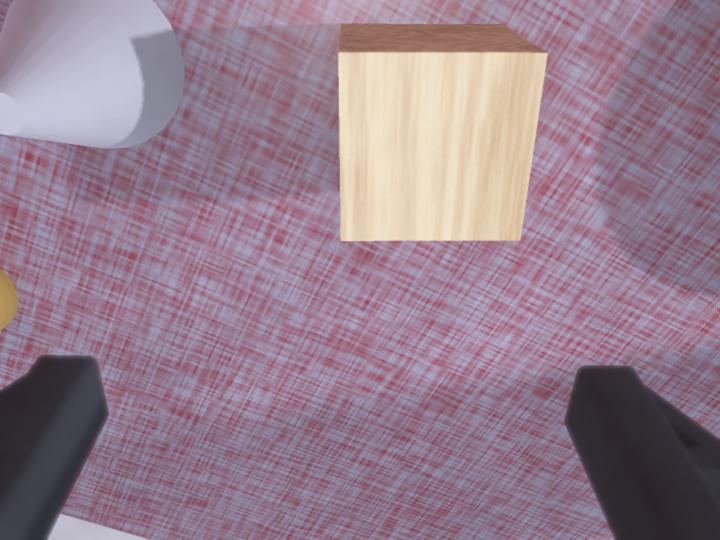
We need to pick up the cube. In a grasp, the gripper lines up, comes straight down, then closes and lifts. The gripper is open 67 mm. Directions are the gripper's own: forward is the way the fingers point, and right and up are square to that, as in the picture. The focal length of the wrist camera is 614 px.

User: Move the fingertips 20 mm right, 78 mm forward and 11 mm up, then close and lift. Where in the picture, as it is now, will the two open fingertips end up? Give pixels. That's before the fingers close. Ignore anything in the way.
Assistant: (291, 146) and (561, 154)

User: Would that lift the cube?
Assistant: No

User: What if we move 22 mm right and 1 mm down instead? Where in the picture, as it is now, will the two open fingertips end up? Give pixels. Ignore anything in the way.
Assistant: (260, 396) and (716, 403)

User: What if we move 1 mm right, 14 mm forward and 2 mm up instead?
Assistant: (141, 319) and (554, 328)
